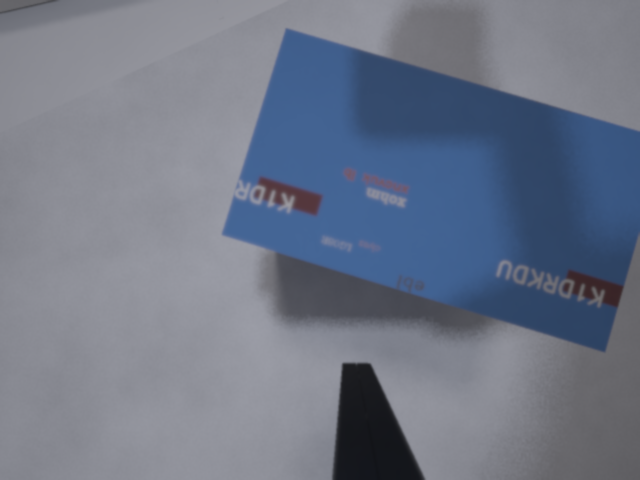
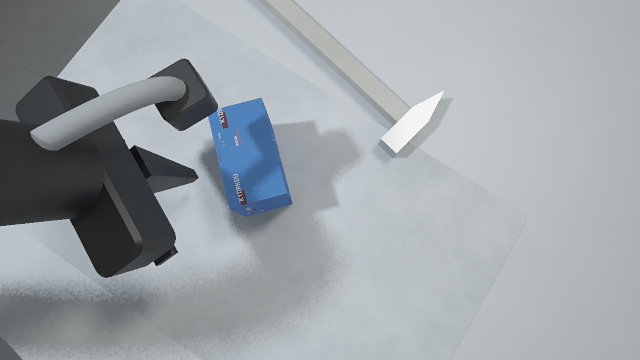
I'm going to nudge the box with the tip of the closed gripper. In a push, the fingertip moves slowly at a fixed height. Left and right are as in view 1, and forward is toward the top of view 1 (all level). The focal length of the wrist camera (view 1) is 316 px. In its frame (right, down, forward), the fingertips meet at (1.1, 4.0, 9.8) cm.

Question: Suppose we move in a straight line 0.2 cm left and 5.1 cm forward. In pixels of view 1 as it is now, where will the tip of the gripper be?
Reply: (348, 205)

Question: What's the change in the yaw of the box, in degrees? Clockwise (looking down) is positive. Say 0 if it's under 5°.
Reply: 23
